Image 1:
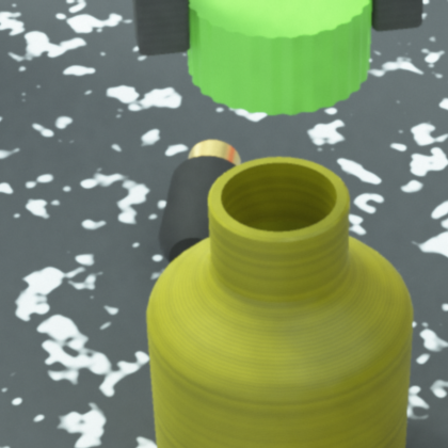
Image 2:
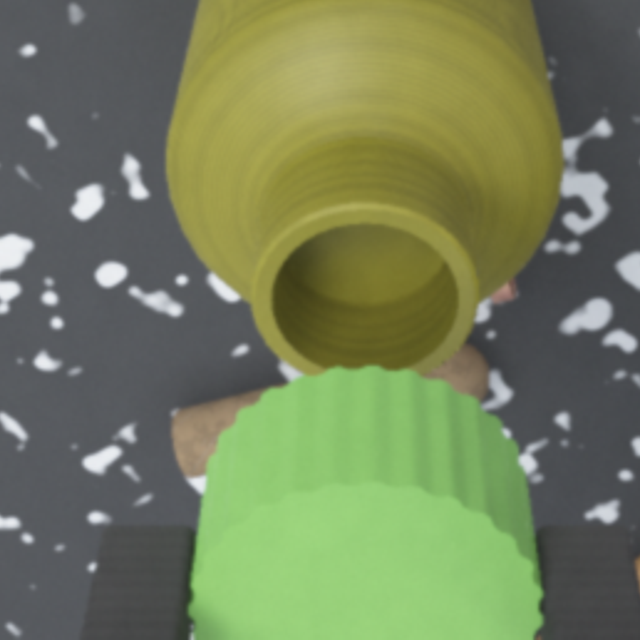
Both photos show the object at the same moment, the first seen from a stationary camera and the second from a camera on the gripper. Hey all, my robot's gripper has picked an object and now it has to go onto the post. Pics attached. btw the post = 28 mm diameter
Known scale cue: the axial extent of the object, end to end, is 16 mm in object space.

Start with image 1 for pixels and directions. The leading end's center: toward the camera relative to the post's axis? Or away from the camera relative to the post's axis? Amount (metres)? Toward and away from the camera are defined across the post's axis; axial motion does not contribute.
toward, 0.0010 m

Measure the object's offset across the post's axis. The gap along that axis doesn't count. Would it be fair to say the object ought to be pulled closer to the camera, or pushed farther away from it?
pushed

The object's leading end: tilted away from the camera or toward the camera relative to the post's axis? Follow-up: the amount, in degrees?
0°
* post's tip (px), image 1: (278, 196)
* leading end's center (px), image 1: (279, 65)
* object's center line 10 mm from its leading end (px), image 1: (278, 17)
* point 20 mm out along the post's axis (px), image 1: (278, 111)
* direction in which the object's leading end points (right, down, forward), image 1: [0.01, 0.76, 0.65]
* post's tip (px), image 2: (365, 301)
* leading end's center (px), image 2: (365, 493)
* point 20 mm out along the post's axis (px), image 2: (365, 414)
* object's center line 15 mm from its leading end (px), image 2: (365, 610)
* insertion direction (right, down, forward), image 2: [0.00, -0.45, 0.89]
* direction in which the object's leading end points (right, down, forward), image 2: [0.00, -0.45, 0.89]
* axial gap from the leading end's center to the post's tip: 0.0307 m
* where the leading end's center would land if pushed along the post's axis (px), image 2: (365, 308)
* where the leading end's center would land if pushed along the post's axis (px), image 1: (280, 199)
